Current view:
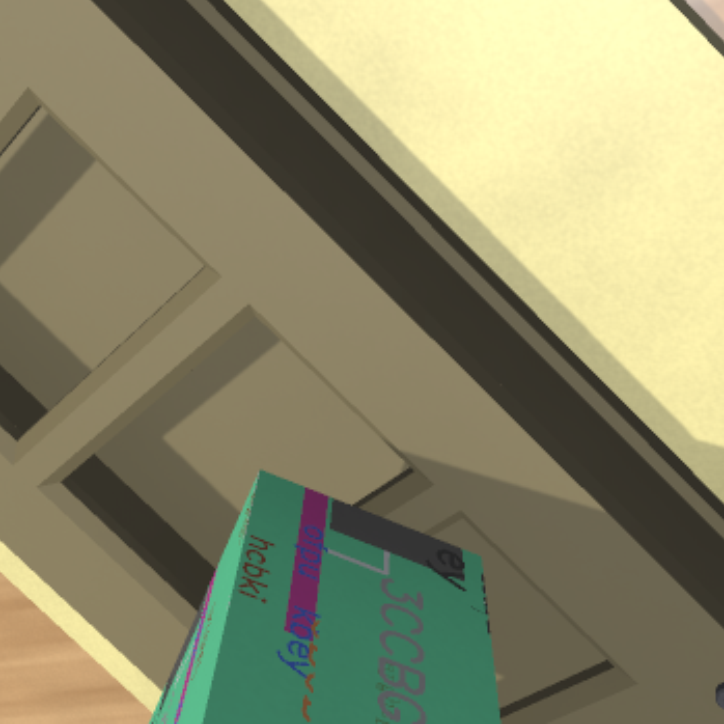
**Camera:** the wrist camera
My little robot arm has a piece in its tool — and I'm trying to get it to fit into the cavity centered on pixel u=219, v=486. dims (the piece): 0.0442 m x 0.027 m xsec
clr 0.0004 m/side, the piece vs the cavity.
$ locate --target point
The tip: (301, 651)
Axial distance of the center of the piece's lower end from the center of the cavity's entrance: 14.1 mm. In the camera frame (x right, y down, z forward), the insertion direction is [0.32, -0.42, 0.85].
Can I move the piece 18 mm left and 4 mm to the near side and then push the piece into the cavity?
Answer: No. Swing the piece's tail end 8.6° left and 10.5° to the far side, pivoting on its tip. Turn it 22.7° clockwise, as seen from its tail end. Then make that move, and slide it straight in.

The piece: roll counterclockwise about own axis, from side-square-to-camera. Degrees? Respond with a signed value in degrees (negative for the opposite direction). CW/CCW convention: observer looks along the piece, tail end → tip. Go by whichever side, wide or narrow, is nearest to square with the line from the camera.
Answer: -15.4

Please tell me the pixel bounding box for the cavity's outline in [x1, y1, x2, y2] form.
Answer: [53, 323, 411, 621]

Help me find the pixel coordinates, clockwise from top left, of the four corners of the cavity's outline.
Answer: (53, 490), (250, 323), (411, 480), (192, 621)

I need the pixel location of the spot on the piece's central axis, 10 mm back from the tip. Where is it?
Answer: (293, 713)

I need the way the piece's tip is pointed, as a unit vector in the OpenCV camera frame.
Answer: [0.12, -0.33, 0.94]

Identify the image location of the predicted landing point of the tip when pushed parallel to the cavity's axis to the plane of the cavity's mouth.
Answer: (331, 570)

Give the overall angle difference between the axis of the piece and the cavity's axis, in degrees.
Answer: 13.6°
